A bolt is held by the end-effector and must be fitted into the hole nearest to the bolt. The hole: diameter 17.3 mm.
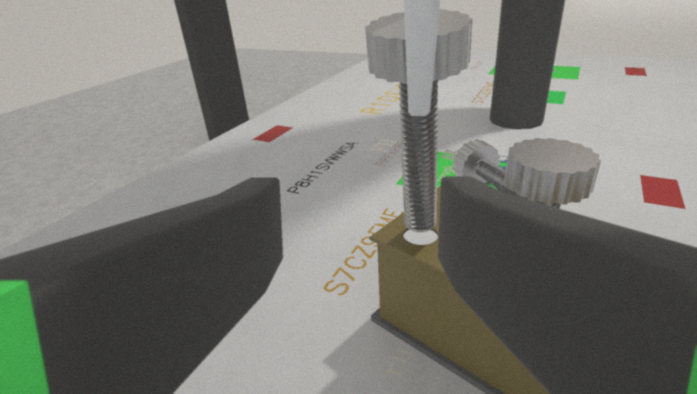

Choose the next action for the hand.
Tilt the bolt's back end 6° further from the camera, pivoting on its tip. Move the bolt 0.9 mm nearer to the camera. Then push it straight in.
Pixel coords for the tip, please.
(420, 222)
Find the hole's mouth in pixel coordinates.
(420, 234)
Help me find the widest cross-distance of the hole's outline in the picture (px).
35 px
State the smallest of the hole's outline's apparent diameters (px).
20 px
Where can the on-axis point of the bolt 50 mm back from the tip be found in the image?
(418, 133)
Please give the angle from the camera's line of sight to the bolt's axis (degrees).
50°
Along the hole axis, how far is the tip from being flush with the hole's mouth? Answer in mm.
6.4 mm
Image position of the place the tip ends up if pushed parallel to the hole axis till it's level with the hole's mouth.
(419, 233)
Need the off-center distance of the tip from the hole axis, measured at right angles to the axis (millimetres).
1.0 mm
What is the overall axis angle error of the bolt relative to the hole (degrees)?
7°
